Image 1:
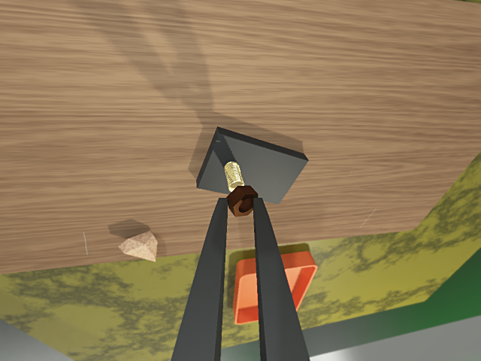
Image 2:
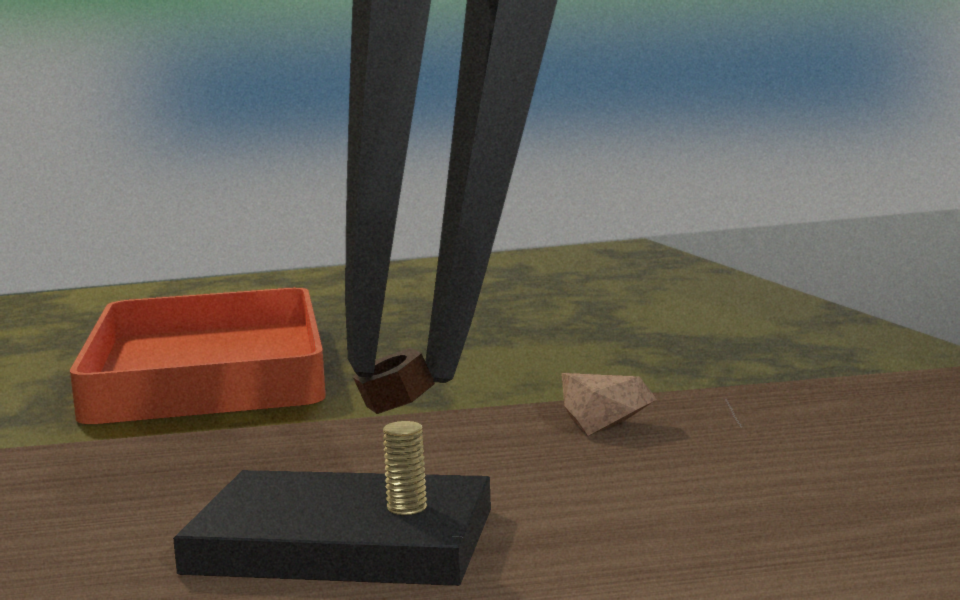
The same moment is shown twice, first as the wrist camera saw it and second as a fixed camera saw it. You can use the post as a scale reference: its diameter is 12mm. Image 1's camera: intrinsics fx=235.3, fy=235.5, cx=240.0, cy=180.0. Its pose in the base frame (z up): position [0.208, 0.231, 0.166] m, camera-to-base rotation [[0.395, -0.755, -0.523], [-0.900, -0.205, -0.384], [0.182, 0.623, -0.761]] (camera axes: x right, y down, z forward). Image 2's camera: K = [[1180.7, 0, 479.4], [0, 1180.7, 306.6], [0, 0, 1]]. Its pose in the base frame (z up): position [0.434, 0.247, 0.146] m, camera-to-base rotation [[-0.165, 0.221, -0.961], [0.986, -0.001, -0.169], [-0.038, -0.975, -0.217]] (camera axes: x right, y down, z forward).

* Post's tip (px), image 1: [236, 187]
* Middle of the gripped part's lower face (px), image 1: [239, 196]
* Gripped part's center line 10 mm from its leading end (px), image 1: [246, 205]
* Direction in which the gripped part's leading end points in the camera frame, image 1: [-0.51, -0.58, 0.64]
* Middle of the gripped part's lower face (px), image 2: [400, 395]
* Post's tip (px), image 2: [402, 426]
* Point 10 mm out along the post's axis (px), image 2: [400, 394]
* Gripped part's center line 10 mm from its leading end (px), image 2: [387, 365]
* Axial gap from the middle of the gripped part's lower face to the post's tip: 9.4 mm
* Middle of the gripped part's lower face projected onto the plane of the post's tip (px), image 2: [402, 426]
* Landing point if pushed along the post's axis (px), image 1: [236, 187]

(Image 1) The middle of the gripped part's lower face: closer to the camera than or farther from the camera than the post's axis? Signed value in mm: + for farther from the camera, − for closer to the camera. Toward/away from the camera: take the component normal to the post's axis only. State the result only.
0.2

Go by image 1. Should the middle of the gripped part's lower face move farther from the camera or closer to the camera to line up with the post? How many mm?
0.2 mm closer

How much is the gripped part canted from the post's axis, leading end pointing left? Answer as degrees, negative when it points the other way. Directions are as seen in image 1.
19

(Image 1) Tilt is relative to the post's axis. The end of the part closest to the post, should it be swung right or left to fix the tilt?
It should be swung right.

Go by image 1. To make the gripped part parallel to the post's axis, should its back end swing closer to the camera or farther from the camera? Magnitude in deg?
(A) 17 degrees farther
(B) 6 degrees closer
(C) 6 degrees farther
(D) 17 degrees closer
B

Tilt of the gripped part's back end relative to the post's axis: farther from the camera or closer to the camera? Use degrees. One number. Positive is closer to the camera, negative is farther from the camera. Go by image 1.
-6

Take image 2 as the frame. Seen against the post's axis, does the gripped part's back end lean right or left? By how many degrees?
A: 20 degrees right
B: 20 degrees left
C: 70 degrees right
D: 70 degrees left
B

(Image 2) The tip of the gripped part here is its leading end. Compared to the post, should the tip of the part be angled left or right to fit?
Left.
